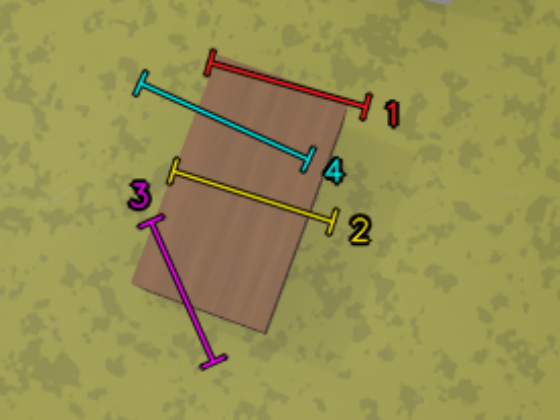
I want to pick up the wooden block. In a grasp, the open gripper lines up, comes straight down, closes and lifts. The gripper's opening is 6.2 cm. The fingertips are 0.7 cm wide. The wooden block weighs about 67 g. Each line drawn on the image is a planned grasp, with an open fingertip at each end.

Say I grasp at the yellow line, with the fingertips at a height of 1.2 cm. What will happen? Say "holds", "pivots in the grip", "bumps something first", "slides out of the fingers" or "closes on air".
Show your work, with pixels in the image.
Open fingertips: [173, 171] and [332, 221]
Way in: clear.
The fingers overlap it by 1.3 cm from their tips.
Width at the pads: 4.9 cm
Once gripped, the pads press on it head-on.
Weight: about 67 g
Center of mass: [243, 199], 0.2 cm horizontally from the middle of where it's gripped
The pads can hold that.
Answer: holds
